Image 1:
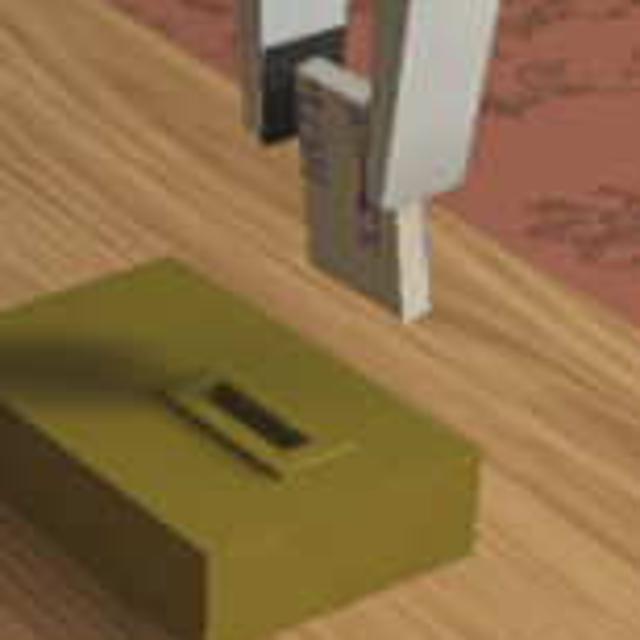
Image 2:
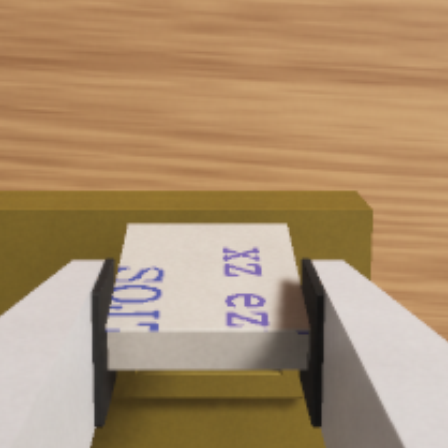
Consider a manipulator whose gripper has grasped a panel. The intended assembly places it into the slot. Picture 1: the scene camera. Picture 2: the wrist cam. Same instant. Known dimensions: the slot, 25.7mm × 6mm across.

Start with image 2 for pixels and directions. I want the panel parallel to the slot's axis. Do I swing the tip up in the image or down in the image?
down
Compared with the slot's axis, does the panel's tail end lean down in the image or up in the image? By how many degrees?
8 degrees down
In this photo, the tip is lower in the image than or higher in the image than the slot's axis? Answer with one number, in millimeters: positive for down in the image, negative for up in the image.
-25.2
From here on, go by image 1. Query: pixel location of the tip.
(368, 288)
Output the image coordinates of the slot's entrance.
(250, 413)
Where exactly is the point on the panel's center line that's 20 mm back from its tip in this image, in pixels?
(361, 189)
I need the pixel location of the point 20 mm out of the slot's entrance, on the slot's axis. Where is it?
(254, 311)
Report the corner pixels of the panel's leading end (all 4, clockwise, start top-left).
(309, 266), (334, 254), (429, 310), (403, 323)
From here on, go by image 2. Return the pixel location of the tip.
(207, 240)
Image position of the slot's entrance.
(208, 356)
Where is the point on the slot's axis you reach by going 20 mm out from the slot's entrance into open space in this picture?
(208, 395)
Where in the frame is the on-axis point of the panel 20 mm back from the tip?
(207, 288)
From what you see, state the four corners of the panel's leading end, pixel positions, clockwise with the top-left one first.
(128, 223), (286, 223), (285, 256), (129, 256)
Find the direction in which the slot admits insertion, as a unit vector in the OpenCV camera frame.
[0.00, -0.23, 0.97]
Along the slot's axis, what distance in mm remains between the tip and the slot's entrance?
16.8 mm
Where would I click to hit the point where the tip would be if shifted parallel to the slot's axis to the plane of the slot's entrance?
(207, 220)
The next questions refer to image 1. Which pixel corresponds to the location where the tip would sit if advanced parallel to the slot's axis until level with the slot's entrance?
(363, 371)
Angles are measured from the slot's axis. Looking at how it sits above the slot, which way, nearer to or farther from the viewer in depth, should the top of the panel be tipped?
Away from the viewer
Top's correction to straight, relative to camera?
5° away from the camera.
